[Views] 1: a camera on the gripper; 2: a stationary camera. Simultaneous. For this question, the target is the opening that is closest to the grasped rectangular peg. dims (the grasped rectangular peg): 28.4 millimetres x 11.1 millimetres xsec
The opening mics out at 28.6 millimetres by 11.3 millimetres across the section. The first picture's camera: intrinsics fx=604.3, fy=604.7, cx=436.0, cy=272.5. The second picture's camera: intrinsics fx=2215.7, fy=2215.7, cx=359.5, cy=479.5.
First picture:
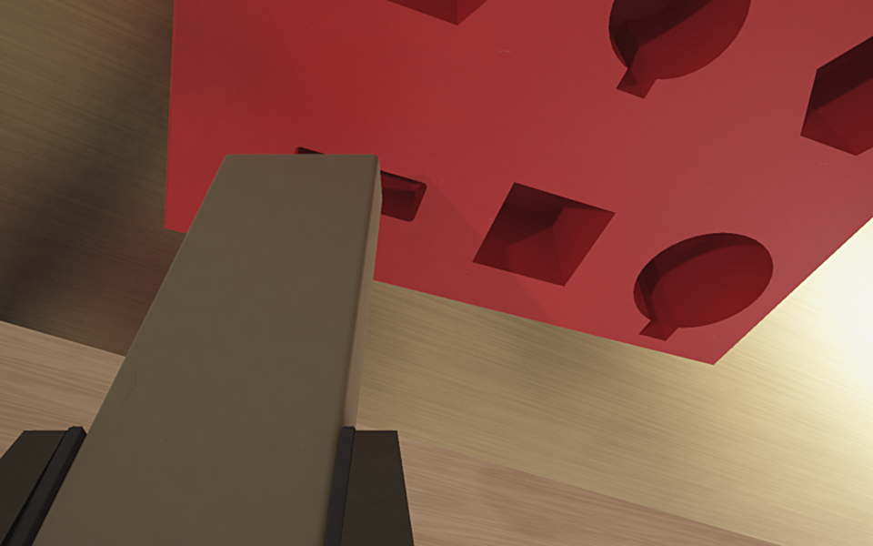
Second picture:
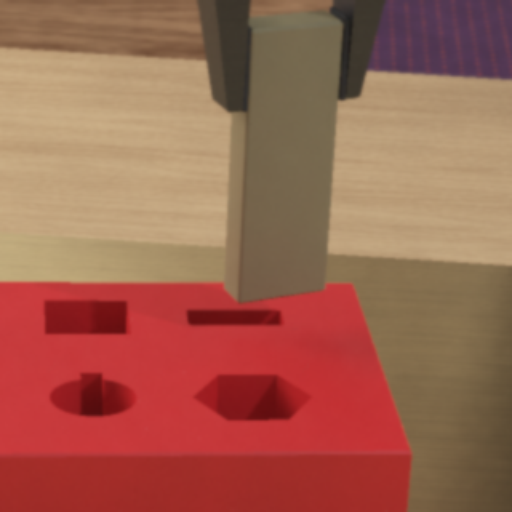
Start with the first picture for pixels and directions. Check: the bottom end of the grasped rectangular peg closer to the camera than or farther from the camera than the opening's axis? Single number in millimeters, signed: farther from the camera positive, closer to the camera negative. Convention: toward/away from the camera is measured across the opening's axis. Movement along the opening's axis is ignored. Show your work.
The first picture: tip at (306, 177), opening at (357, 186)
The second picture: tip at (274, 291), opening at (235, 317)
Let g be the gap along the axis, d the offset away from the first picture's camera, and s the offset to the right in the first picture
s ≈ -10.2 mm
In the first picture it looks 0.3 mm out along the axis: 0.59 g + 0.8 d + 0.05 s = 0.3
In the second picture it looks 8.2 mm out along the axis: 0.91 g + 0.4 d - 0.06 s = 8.2
Solving: g = 11.7 mm, d = -7.6 mm
=> -7.6

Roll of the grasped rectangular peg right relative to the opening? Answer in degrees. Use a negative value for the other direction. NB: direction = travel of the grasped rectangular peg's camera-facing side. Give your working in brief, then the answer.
Across its tip, its midline runs from (236, 177) to (376, 177)
Matched to the opening, that would run from (235, 157) to (373, 196)
So it's rolled about 19° left
=> -19
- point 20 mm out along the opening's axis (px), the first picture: (346, 247)
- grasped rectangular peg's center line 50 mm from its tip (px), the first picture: (243, 392)
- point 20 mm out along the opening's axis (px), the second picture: (237, 254)
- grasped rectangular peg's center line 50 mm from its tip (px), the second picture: (283, 129)
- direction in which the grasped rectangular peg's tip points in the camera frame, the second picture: [-0.07, 0.87, 0.50]
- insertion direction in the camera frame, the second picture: [-0.06, 0.88, 0.47]
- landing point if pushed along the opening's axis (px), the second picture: (272, 327)
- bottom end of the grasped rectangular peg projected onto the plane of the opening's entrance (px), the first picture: (315, 144)
